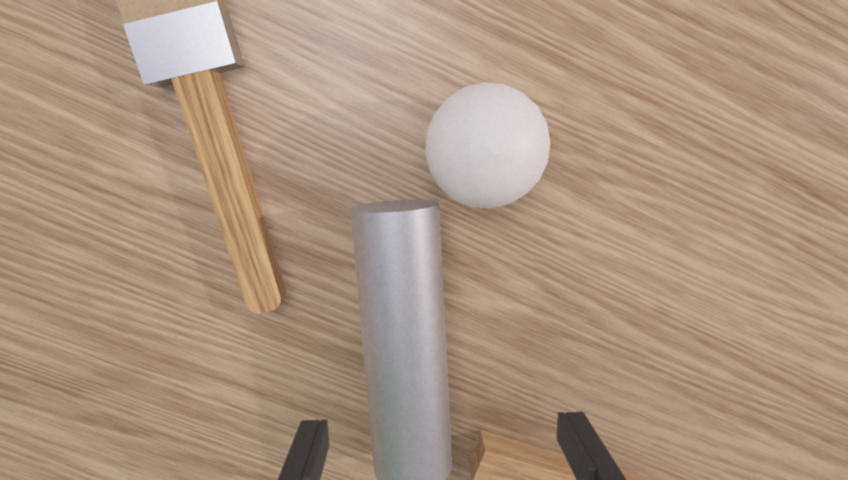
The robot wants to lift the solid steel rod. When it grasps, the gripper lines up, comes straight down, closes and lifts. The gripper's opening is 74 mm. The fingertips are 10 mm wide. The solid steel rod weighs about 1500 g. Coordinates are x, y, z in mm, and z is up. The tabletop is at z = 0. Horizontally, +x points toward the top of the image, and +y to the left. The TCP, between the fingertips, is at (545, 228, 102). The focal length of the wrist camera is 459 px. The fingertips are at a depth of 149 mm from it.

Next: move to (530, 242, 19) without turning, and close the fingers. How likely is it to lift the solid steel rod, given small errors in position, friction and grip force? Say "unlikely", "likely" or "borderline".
borderline

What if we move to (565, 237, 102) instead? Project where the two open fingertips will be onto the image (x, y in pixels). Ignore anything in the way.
(298, 377) and (533, 370)

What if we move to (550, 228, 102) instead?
(328, 419) and (557, 412)
